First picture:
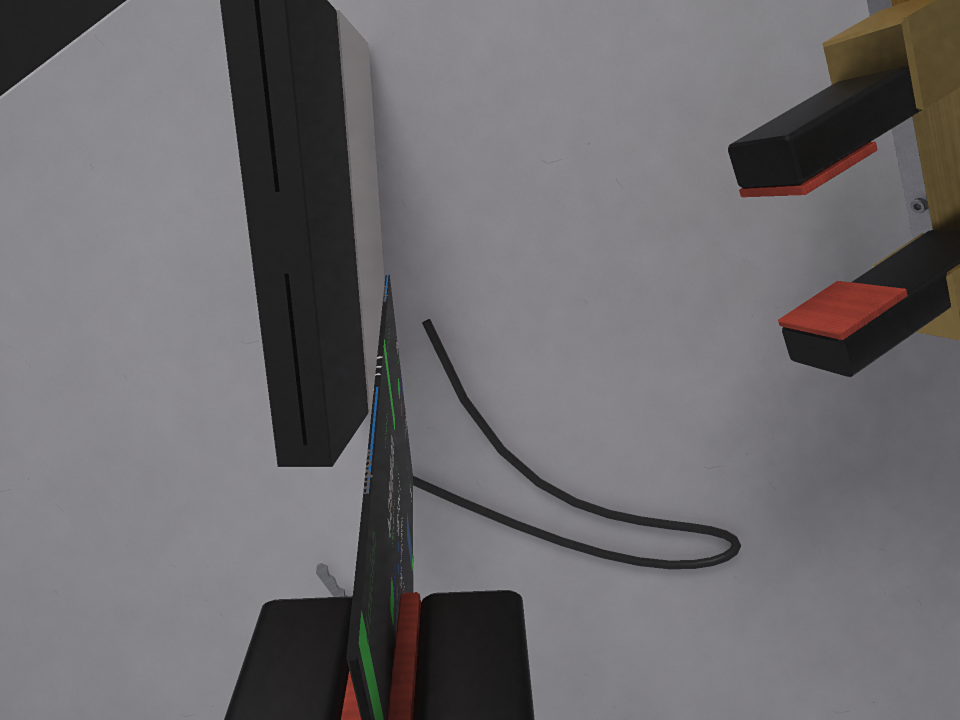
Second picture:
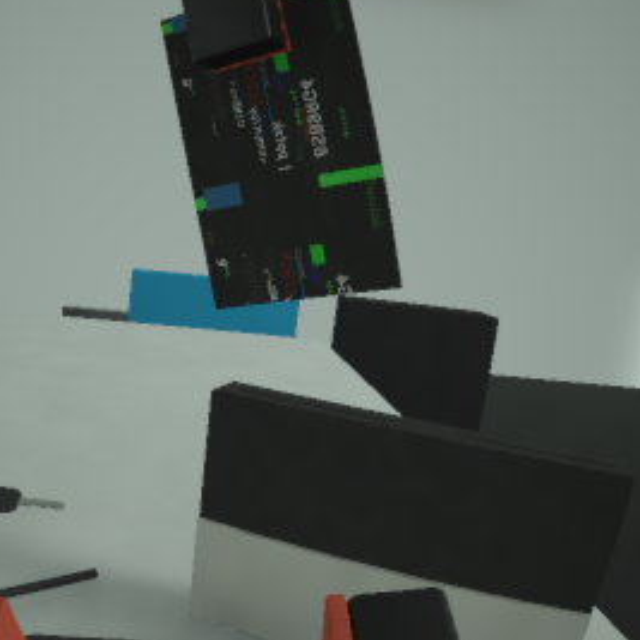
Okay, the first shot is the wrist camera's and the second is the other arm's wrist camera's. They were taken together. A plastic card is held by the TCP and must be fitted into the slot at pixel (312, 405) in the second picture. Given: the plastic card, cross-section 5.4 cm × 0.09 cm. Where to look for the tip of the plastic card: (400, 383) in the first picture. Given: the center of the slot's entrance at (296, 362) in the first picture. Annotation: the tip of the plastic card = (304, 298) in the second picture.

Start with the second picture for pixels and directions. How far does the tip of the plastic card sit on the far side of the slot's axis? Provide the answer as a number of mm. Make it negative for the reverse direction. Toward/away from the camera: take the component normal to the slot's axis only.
-40

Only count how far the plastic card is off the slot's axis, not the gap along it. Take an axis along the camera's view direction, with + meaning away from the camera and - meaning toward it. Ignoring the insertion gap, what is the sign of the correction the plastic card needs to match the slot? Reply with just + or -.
+

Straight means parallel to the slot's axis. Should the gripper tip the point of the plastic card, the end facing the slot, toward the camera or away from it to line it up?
Toward the camera

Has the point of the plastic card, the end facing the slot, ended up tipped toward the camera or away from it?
Away from it

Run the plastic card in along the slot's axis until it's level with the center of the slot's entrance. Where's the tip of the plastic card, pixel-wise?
(286, 438)

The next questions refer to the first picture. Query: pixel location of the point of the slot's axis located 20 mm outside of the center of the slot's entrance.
(270, 382)

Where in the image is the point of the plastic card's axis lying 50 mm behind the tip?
(395, 550)

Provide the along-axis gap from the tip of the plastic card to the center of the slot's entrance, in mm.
40 mm

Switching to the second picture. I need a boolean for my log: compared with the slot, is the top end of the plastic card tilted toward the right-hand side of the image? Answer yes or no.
no

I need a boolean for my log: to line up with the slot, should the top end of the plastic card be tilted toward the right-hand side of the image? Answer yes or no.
yes

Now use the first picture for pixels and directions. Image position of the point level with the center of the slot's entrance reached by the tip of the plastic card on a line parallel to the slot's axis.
(424, 343)

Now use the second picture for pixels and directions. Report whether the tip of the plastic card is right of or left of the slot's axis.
left

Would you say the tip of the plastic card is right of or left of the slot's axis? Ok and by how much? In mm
left, 6 mm

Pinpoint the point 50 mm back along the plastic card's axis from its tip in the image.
(271, 117)

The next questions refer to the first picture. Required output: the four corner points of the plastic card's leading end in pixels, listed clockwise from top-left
(386, 280), (390, 280), (412, 468), (408, 468)
